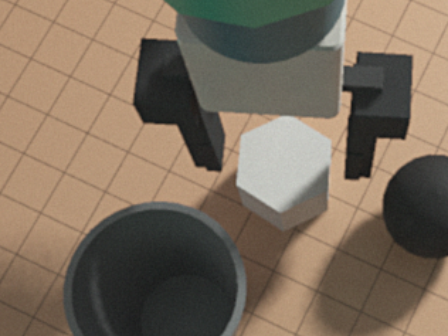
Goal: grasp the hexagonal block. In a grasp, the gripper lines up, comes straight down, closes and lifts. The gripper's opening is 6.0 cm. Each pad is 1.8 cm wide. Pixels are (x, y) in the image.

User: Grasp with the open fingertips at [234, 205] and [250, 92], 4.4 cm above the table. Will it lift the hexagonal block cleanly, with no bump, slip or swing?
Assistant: No.
